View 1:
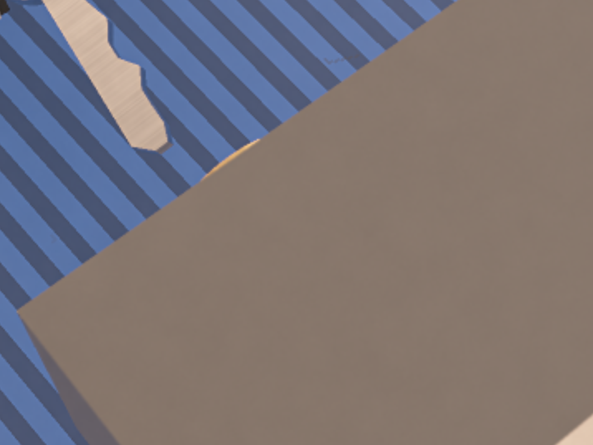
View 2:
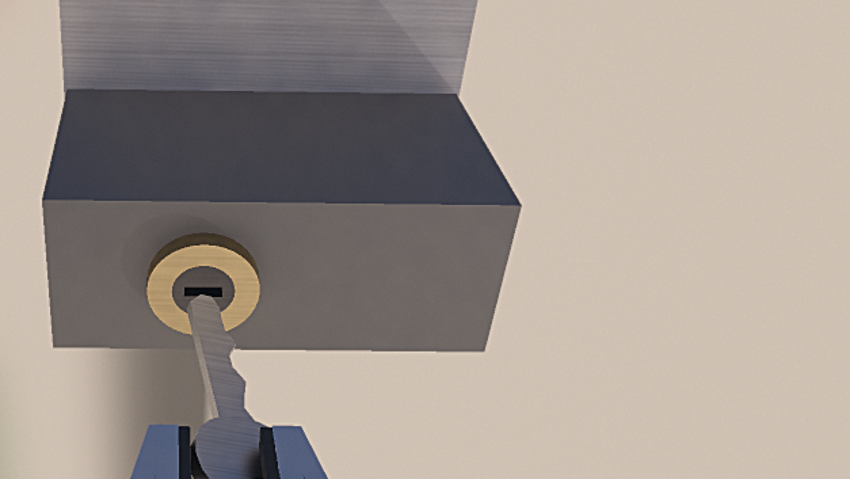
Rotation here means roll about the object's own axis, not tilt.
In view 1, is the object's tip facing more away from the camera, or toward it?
toward

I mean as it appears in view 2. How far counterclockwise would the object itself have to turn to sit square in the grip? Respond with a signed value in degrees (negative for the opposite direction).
20

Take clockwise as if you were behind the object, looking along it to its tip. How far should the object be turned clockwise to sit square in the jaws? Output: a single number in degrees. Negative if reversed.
-20

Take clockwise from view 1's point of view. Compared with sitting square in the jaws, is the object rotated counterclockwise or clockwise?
counterclockwise

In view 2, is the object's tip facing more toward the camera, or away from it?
away

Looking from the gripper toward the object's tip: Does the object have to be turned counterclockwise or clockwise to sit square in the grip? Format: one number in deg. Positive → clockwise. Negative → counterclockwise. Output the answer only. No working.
-20
